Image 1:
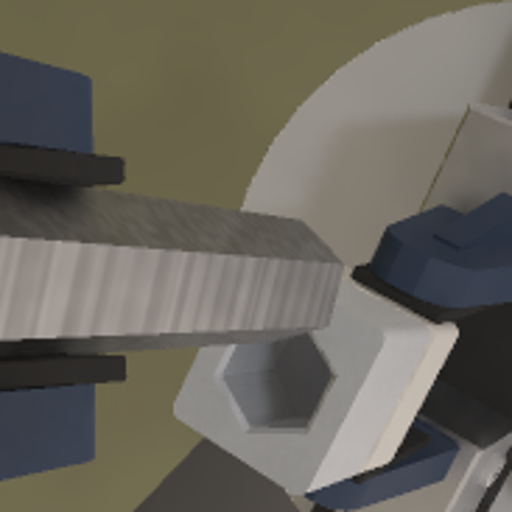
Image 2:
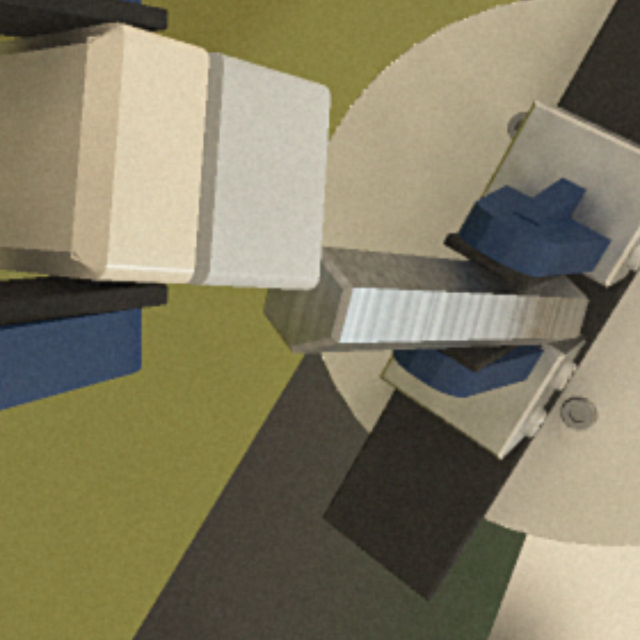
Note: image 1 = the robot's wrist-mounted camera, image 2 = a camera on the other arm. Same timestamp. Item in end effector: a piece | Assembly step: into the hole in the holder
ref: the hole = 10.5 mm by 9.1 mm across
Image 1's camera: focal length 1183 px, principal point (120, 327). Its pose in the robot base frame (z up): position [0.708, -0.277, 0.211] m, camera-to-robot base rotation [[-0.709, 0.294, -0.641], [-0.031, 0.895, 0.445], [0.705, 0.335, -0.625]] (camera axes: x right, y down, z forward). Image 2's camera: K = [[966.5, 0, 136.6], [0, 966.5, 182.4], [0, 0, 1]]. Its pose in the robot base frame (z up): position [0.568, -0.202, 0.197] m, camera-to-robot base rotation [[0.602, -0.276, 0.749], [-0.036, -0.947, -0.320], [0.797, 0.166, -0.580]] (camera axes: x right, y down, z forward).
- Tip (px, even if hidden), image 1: (290, 281)
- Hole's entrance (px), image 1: (273, 375)
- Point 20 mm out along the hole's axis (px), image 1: (161, 390)
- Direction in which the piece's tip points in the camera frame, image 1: [0.53, -0.02, 0.85]
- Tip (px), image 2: (302, 299)
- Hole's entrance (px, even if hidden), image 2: (251, 186)
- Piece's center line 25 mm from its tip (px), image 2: (439, 304)
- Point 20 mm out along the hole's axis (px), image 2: (379, 207)
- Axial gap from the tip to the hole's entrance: 0.76 cm
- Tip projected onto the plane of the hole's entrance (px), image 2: (247, 298)
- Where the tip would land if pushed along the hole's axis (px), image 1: (325, 282)
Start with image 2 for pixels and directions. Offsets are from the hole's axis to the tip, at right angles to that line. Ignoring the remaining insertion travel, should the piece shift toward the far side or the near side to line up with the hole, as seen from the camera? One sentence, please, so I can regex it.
It should shift toward the far side.
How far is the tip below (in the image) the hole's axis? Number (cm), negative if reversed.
0.92
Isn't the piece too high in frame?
No
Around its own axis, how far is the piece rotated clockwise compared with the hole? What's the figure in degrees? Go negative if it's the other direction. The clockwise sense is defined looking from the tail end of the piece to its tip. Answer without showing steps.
-13
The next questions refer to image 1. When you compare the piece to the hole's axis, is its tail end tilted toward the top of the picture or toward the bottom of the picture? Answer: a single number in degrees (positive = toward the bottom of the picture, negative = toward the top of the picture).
0
